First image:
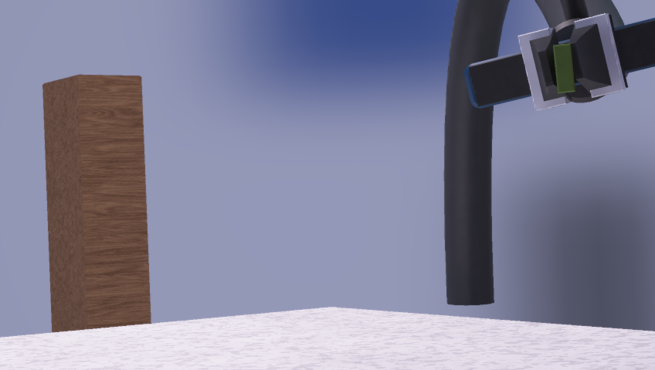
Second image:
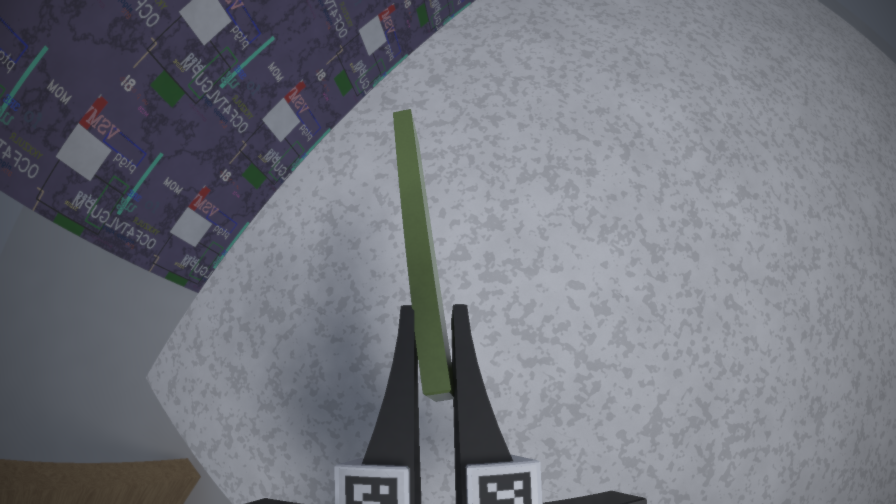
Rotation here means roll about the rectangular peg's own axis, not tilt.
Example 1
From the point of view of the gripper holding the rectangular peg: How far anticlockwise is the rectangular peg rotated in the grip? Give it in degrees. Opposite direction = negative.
7
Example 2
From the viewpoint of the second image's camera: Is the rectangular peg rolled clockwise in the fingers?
No
